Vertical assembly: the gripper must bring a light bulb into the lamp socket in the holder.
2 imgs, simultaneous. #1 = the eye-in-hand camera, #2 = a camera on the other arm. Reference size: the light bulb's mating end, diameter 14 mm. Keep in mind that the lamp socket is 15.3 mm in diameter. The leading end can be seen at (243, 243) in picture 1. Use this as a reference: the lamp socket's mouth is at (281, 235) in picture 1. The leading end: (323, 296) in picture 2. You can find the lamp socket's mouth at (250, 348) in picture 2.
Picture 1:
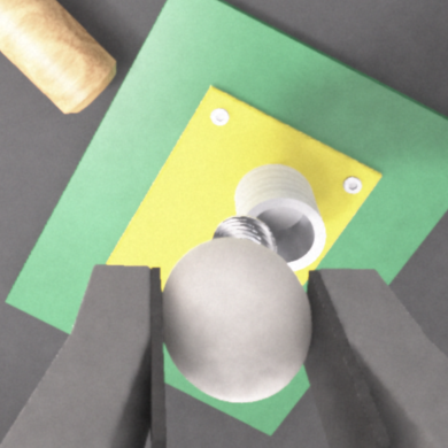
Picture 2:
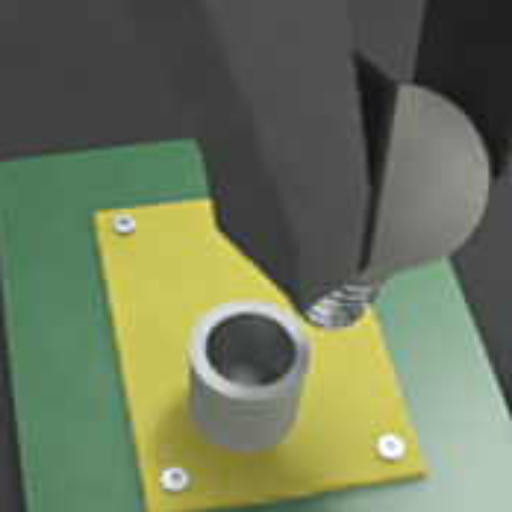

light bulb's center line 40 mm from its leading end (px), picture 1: (229, 349)
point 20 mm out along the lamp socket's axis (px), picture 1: (294, 291)
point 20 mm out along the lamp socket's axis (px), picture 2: (260, 271)
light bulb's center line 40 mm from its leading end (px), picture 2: (425, 128)
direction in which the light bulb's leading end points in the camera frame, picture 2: [-0.20, 0.45, 0.87]
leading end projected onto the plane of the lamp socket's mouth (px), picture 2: (314, 339)
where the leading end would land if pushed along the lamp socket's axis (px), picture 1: (240, 214)

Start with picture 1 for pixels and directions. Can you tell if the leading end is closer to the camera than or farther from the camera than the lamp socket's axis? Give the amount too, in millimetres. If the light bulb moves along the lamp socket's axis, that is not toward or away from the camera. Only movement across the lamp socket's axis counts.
closer, 6.8 mm

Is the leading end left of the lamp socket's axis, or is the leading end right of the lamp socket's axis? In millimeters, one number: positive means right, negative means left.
-8.7

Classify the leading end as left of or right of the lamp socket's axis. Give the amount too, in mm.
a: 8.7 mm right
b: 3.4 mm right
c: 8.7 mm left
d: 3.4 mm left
c

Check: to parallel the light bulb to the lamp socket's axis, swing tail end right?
yes

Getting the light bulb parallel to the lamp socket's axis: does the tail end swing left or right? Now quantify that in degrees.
right, 5.2 degrees

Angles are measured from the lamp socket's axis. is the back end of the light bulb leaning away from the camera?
no

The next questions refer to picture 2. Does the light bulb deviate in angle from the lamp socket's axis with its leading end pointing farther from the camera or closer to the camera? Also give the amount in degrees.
farther, 1.4 degrees
